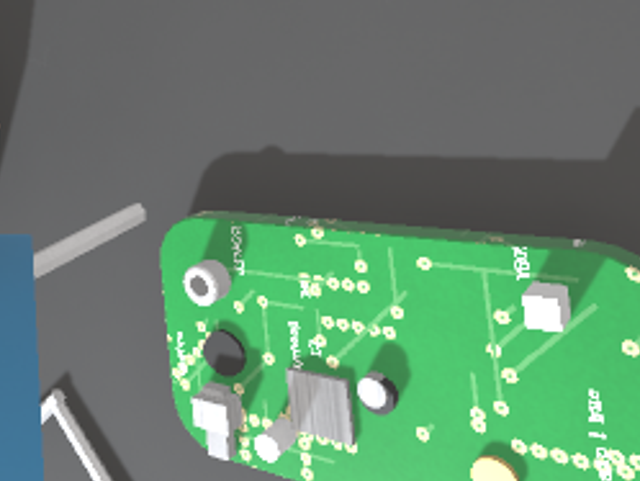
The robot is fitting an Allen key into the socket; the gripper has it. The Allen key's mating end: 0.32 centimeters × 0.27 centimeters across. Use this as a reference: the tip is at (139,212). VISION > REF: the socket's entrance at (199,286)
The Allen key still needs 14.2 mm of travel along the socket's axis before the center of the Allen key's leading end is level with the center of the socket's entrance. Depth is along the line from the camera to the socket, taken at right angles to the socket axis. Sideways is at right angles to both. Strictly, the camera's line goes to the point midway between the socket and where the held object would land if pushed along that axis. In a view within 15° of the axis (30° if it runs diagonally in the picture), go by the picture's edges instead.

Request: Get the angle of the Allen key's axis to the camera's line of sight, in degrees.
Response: 47
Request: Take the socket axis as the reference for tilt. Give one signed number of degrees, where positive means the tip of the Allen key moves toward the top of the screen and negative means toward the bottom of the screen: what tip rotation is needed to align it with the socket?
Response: -5
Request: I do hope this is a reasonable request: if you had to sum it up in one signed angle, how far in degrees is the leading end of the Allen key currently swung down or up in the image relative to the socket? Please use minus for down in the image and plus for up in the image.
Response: +5°
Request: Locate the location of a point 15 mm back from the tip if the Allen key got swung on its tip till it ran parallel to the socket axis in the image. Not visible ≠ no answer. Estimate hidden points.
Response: (77,233)
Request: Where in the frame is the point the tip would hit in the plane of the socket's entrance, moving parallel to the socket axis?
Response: (188,194)
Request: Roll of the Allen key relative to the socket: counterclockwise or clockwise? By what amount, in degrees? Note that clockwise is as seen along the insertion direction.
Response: Unclear from this view: somewhere between 49° clockwise and 10° clockwise. I'd look again from closer, or from another side.
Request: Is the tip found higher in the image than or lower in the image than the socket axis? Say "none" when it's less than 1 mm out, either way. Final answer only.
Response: Higher
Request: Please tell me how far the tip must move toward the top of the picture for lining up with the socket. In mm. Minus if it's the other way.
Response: -13.7
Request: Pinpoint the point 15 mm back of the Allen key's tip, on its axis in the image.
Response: (70,247)
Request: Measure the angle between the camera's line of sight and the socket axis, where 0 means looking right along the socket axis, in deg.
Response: 36
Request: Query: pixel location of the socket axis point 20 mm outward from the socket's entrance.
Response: (128,322)
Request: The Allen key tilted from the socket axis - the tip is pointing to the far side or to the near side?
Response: Near side
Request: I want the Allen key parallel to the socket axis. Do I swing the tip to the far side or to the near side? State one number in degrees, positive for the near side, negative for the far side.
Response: -10
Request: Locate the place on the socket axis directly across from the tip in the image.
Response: (150,311)
